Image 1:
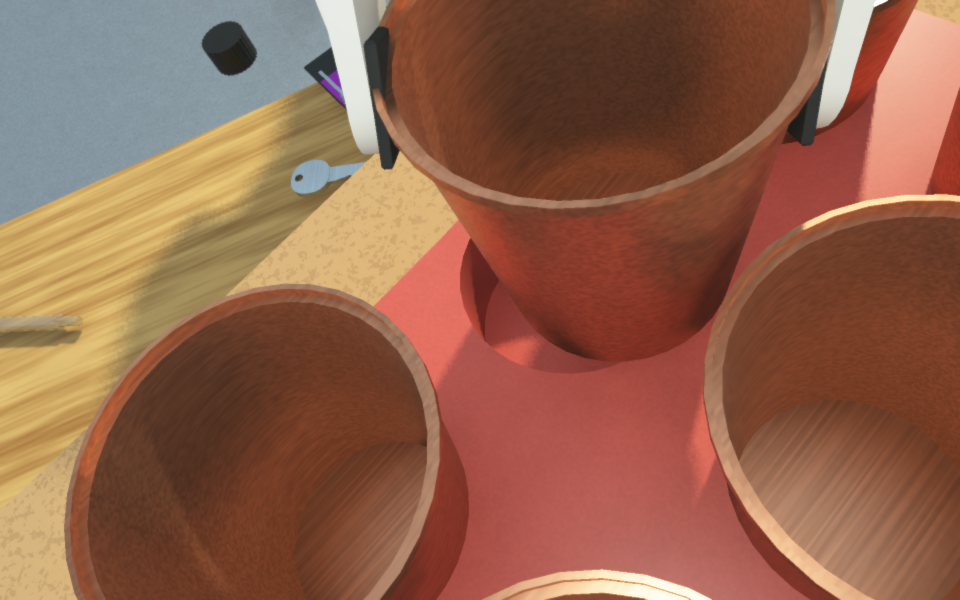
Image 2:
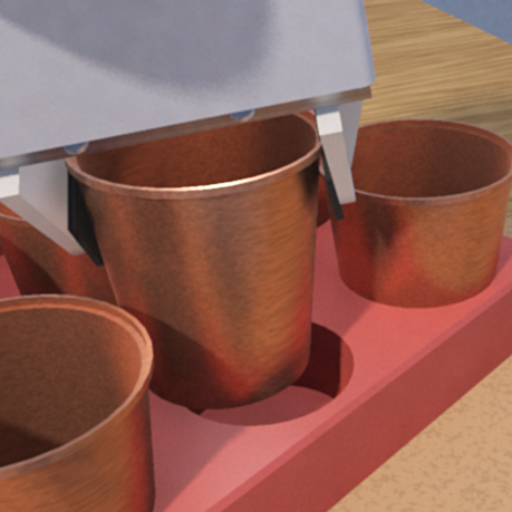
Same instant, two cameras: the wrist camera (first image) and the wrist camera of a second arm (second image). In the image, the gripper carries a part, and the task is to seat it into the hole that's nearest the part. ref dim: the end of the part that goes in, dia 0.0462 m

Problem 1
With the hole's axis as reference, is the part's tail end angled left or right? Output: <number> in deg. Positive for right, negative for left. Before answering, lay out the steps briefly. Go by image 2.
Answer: Bottom at (225, 356)
50 mm back along its center line: (204, 190)
If it were straight, that would be at (203, 191)
The difference has a component of 1.2 px right
At about 4.13 px/mm, that's 1.2 / 4.13 = 0.3 mm
Its tail end leans asin(0.3 / 50) = 0° that way
Answer: 0
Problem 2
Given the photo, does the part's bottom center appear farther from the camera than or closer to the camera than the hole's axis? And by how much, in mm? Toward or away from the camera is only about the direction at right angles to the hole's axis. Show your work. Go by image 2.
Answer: Image 2: bottom at (225, 356), hole at (262, 366)
Image 1: bottom at (617, 260), hole at (571, 266)
Let g be the gap along the axis, d the offset away from image 2's camera, and s the offset to the right in image 2
s ≈ -9.7 mm
In image 2 it looks 3.9 mm out along the axis: 0.81 g + 0.58 d + 0.01 s = 3.9
In image 1 it looks -1.1 mm out along the axis: 0.52 g - 0.86 d + 0.01 s = -1.1
Solving: g = 2.9 mm, d = 2.9 mm
Answer: 2.9 mm farther
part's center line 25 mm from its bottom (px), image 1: (608, 191)
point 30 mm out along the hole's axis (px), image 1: (552, 183)
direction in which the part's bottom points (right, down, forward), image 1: [0.23, 0.46, 0.86]
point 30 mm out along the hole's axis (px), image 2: (252, 272)
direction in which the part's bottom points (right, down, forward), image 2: [0.02, 0.85, 0.53]
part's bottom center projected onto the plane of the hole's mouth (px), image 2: (227, 365)
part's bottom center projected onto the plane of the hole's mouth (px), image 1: (618, 267)
